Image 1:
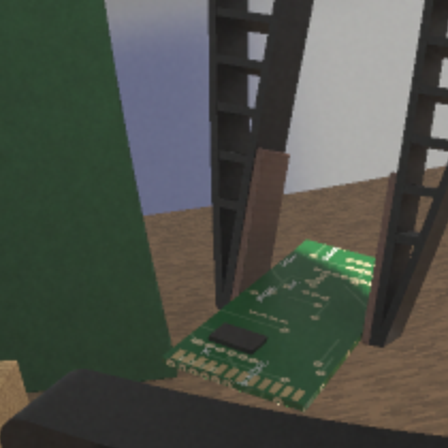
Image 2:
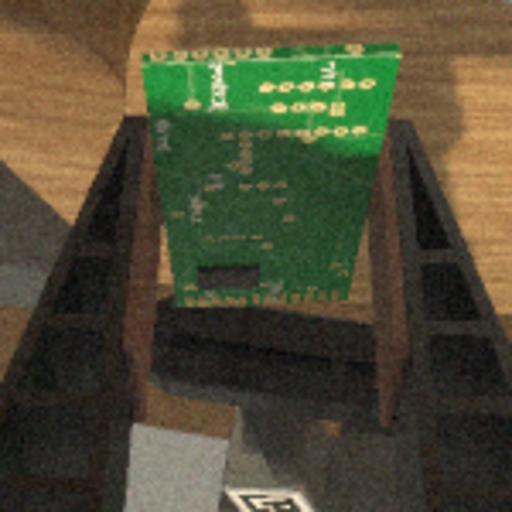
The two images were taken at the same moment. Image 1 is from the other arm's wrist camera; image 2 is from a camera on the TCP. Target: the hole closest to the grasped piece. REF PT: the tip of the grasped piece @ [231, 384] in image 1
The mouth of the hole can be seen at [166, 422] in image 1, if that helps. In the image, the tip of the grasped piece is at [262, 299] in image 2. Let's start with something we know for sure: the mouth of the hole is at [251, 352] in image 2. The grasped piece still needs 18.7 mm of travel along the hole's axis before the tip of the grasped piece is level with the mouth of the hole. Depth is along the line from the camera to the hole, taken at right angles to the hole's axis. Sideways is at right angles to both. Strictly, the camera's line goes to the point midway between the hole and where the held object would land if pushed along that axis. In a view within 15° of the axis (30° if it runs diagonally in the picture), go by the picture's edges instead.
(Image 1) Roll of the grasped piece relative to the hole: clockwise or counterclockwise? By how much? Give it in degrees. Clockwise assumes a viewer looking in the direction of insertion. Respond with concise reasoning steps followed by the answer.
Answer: Across its leading end, its midline runs from [162, 359] to [304, 408]
Matched to the hole, that would run from [162, 372] to [305, 395]
So it's rolled about 12° counterclockwise
Final answer: Counterclockwise, 12 degrees
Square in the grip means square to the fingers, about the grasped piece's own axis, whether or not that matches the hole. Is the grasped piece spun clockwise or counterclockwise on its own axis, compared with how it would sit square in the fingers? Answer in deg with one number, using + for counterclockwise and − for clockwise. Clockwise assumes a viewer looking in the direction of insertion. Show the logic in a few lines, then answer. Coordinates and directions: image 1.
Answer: Across its leading end, its midline runs from [162, 359] to [304, 408]
Square in the fingers, that would run from [161, 363] to [305, 404]
So it's rolled about 4° counterclockwise
Final answer: 4
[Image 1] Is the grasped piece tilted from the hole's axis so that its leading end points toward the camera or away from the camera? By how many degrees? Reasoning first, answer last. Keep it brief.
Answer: Leading end at [231, 384]
50 mm back along its center line: [331, 283]
If it were straight, that would be at [342, 260]
The difference has a component of 23.6 px away from the camera
At about 3.8 px/mm, that's 23.6 / 3.8 = 6.2 mm
Its back end leans asin(6.2 / 50) = 7° that way, so its leading end points toward the camera
Final answer: Toward, 7 degrees
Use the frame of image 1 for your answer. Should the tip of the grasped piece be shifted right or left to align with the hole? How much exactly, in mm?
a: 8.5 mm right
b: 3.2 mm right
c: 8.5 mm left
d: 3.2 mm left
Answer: d
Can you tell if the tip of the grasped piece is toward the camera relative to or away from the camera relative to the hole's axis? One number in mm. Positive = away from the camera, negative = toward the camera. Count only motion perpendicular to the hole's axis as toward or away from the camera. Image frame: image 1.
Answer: 3.4
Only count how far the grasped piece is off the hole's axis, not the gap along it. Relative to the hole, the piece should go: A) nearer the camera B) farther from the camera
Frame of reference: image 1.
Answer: A
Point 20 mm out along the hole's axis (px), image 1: [230, 357]
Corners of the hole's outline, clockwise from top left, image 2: [172, 331], [332, 357], [329, 372], [169, 346]
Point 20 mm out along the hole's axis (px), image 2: [257, 327]
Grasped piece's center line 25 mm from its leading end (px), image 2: [264, 233]
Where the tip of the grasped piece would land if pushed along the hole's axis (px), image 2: [255, 326]
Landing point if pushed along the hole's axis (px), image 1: [172, 446]
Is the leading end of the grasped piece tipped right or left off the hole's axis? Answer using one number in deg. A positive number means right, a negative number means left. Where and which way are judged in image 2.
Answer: 2
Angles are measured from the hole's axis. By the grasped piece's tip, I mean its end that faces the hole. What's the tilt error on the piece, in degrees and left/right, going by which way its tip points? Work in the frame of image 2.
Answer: 2° right
